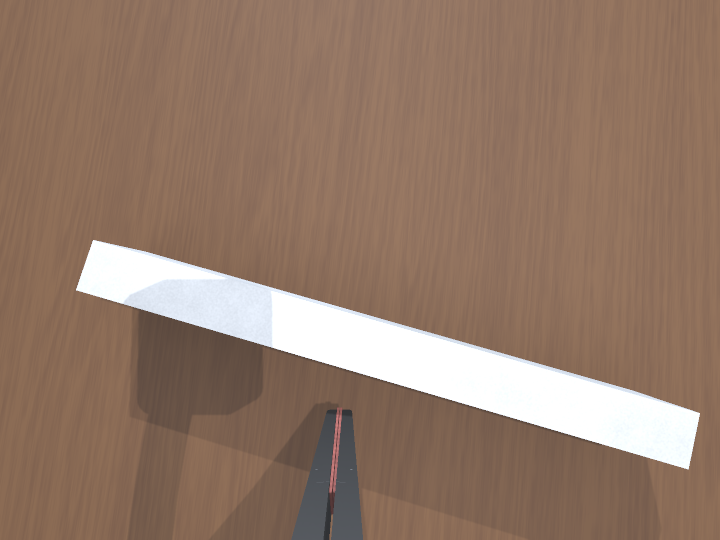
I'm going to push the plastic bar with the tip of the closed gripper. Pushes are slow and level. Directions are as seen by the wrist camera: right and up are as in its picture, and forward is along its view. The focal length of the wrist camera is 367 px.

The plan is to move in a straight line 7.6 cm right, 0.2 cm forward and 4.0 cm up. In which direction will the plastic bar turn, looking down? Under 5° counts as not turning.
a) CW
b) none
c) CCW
c
